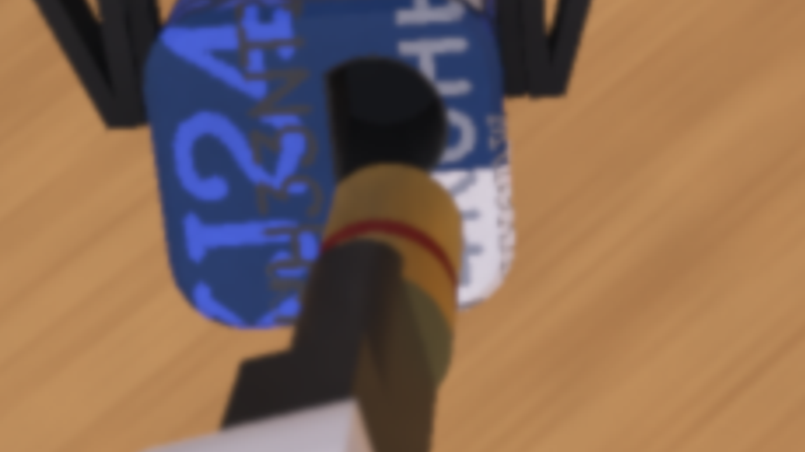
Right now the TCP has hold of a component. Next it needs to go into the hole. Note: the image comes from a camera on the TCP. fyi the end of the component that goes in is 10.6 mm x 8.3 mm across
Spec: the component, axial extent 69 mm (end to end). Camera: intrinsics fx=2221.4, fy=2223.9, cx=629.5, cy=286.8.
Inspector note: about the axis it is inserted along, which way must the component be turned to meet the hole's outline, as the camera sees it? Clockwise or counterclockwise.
clockwise
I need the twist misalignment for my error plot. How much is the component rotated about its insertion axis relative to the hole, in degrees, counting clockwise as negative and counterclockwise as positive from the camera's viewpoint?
10°
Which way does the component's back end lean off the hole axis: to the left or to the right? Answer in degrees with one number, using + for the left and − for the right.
+2
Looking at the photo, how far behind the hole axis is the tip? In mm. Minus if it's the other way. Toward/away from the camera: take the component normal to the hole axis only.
+2.7
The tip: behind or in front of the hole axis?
behind
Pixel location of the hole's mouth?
(374, 127)
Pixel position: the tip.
(392, 230)
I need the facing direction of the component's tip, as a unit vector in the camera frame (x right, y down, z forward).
[-0.03, -0.37, 0.93]
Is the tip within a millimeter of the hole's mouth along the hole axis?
no
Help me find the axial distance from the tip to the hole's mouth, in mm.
16.0
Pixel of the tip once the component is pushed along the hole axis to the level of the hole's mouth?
(398, 162)
